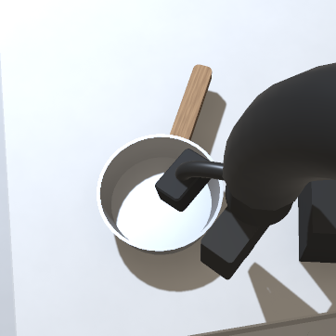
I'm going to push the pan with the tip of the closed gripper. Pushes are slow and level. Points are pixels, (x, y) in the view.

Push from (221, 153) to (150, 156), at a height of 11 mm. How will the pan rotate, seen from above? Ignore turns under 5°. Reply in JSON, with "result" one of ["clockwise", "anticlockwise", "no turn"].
{"result": "anticlockwise"}
